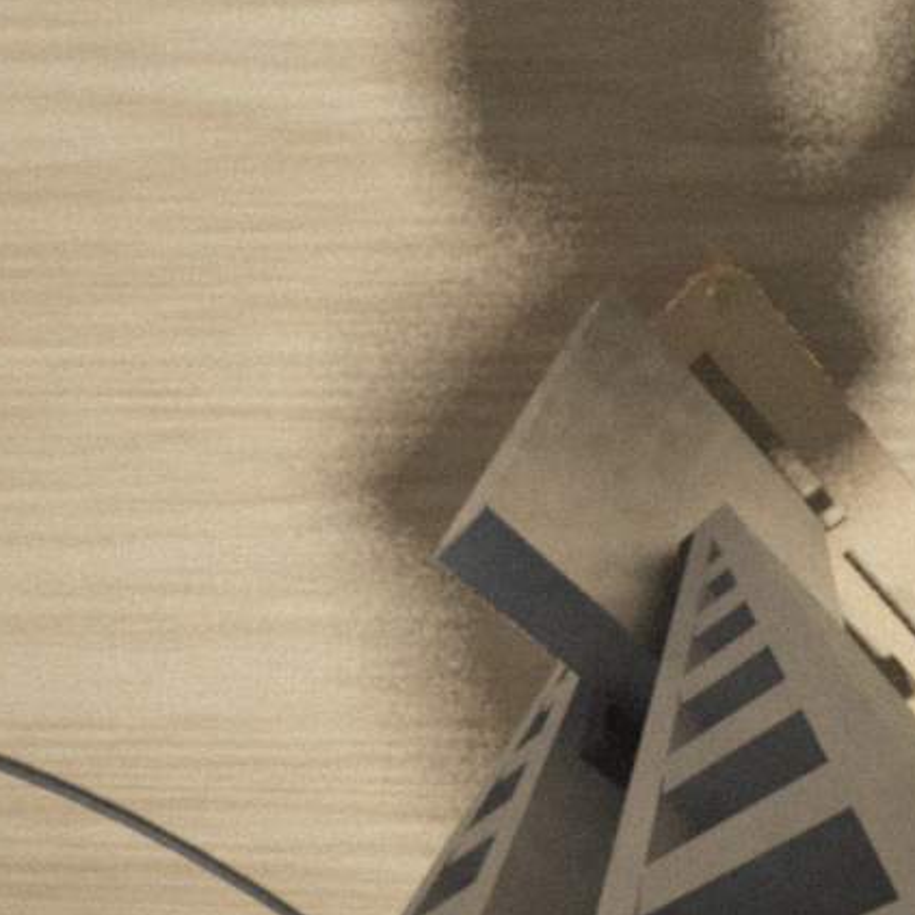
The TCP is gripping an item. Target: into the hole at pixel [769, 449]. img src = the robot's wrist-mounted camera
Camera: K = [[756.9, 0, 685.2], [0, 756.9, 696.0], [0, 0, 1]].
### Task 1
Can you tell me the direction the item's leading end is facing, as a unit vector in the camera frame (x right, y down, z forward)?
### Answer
[0.05, -0.63, 0.77]
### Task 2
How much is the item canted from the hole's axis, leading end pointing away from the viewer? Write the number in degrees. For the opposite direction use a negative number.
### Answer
-0.1
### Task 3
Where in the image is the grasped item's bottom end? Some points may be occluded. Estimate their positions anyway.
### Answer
(712, 427)
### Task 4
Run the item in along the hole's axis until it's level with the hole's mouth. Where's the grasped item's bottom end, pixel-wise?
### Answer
(716, 346)
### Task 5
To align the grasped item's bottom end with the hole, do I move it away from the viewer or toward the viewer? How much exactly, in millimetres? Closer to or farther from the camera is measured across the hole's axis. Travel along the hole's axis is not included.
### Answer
21 mm away
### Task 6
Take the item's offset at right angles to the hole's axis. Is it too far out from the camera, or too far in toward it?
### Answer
Too far in toward the camera, 21 mm.
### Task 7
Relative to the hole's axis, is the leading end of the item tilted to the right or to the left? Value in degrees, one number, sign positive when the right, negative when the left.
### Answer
+0.2
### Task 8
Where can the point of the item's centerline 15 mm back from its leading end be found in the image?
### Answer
(710, 469)
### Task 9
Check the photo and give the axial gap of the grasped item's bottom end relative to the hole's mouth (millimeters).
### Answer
43
